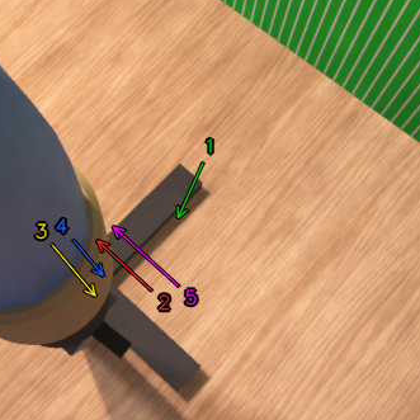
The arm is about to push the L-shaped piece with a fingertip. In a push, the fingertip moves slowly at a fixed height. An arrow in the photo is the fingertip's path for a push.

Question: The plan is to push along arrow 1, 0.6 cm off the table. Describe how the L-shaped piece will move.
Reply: It slides along with almost no turn.
